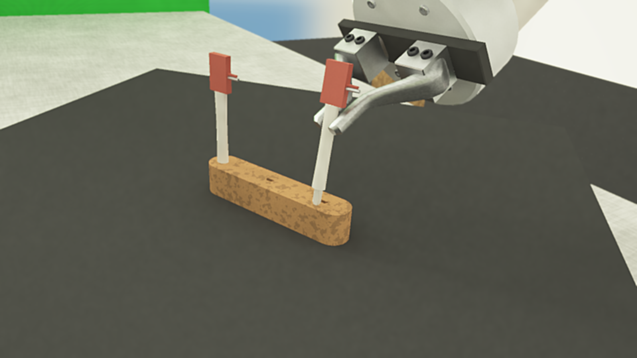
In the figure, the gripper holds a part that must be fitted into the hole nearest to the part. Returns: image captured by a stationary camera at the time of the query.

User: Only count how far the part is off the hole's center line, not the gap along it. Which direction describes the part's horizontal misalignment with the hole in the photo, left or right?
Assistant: Left

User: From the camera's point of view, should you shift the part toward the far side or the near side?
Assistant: The far side

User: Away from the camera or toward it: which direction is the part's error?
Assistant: Toward the camera.

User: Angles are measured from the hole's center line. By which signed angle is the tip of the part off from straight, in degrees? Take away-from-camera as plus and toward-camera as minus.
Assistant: -8°

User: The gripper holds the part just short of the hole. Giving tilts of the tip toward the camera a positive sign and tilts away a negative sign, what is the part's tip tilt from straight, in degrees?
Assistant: +8°

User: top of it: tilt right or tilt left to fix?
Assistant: left
